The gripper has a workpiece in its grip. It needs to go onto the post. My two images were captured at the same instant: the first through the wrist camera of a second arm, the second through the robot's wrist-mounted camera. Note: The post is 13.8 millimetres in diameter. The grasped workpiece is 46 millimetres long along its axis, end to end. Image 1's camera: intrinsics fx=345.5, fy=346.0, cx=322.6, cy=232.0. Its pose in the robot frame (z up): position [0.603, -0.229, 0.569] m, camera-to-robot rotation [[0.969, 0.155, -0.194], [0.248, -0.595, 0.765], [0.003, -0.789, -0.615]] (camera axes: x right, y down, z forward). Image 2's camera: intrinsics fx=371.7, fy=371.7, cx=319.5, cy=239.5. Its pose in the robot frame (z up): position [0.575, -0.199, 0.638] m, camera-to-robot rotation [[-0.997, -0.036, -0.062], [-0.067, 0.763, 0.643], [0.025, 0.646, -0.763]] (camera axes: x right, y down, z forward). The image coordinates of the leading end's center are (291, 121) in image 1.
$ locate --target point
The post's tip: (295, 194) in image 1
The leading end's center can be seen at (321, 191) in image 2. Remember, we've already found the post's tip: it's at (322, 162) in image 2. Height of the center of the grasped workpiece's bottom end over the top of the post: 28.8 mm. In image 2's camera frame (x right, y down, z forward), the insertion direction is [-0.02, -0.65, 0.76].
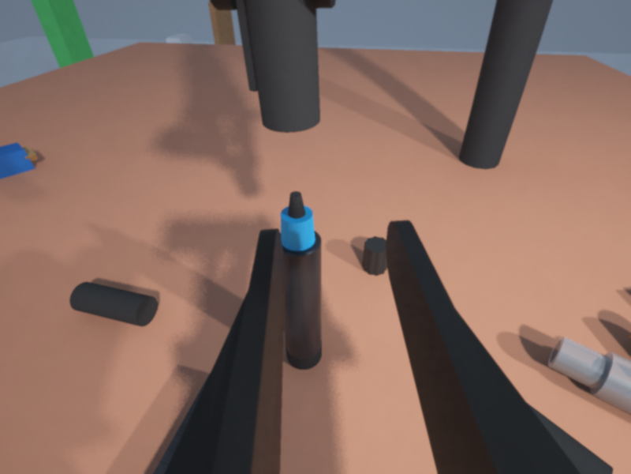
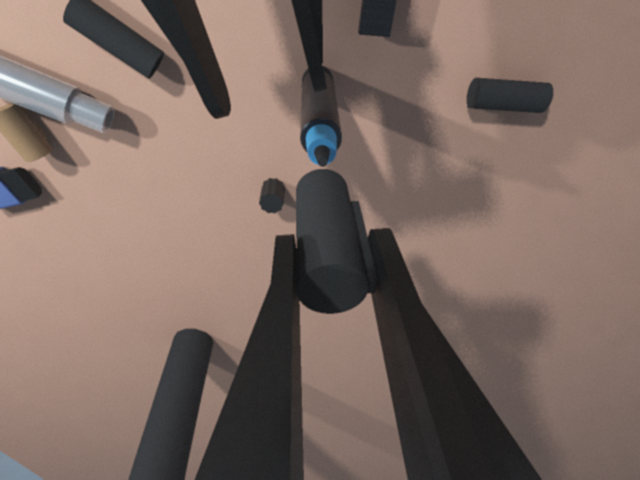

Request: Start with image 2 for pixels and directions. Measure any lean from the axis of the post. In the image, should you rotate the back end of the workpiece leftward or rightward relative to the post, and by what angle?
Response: Leftward, 2°

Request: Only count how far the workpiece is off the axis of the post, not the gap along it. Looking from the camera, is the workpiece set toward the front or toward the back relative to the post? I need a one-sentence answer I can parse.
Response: It is set toward the front.

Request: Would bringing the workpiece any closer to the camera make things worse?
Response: Yes

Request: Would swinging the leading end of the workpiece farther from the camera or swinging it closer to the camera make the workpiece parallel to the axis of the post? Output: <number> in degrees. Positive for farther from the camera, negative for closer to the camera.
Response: -1

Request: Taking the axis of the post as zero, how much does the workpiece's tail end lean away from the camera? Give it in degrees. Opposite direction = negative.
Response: -1
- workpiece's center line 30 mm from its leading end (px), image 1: (281, 4)
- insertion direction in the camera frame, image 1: [0.00, 0.79, 0.61]
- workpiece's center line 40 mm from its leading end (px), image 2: (331, 274)
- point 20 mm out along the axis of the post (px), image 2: (324, 188)
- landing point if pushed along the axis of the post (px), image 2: (319, 152)
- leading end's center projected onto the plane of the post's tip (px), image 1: (295, 200)

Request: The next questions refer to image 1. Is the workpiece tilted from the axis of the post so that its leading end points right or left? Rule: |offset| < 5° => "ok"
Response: ok

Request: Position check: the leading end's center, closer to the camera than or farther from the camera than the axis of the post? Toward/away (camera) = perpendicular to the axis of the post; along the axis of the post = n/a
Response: closer

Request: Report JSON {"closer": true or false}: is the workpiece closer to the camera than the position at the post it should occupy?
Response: {"closer": true}
